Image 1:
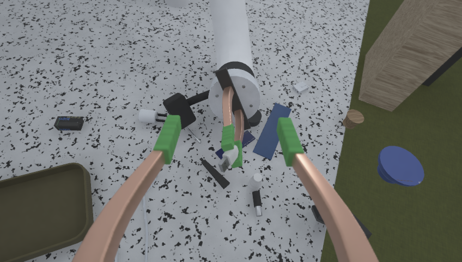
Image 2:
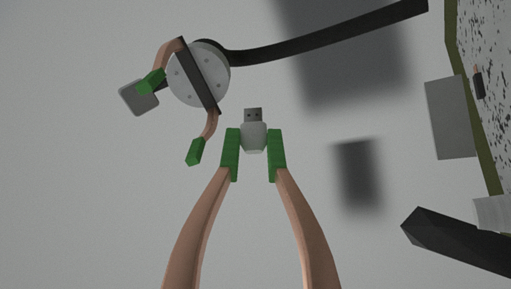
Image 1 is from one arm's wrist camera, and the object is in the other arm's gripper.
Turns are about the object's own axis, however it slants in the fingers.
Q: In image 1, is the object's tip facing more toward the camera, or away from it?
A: Toward
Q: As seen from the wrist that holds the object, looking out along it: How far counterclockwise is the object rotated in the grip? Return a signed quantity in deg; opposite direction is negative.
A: +7
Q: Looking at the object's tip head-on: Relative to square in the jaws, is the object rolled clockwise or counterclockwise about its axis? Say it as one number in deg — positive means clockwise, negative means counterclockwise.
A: +7
